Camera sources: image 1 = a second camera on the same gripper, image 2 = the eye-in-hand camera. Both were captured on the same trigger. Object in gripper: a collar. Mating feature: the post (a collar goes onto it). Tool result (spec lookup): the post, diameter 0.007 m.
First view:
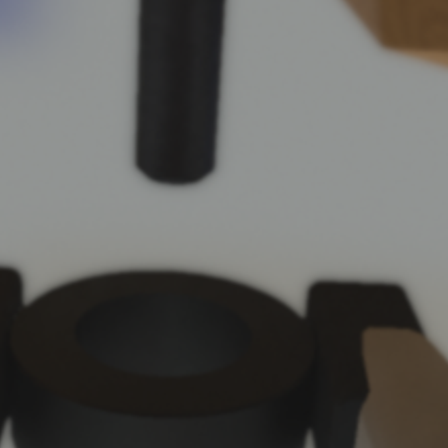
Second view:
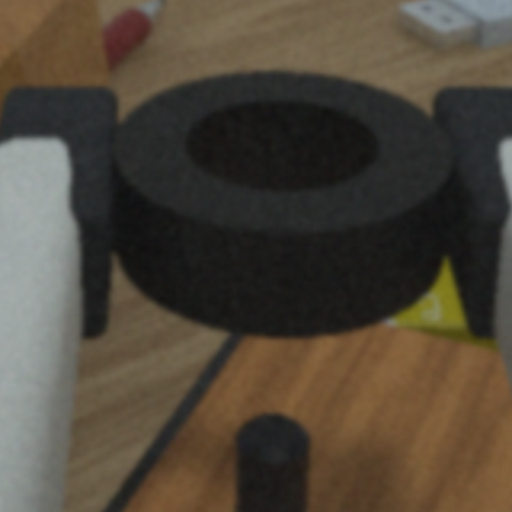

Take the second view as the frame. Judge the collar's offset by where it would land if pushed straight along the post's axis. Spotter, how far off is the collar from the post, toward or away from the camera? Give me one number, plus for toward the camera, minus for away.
-5 mm
